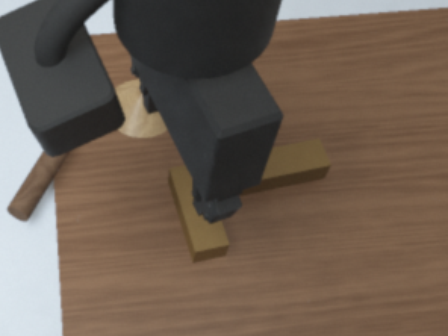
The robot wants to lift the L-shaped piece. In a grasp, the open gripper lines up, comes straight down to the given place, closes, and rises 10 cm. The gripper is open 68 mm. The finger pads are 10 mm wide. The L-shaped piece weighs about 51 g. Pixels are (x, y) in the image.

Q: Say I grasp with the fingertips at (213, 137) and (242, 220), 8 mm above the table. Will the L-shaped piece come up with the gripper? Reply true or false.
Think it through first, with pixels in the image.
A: Way in: clear.
The fingers overlap it by 9 mm from their tips.
Width at the pads: 22 mm
Once gripped, the pads press on it head-on.
Weight: about 51 g
Center of mass: (235, 187), 9 mm horizontally from the middle of where it's gripped
The pads can hold that.
Answer: true
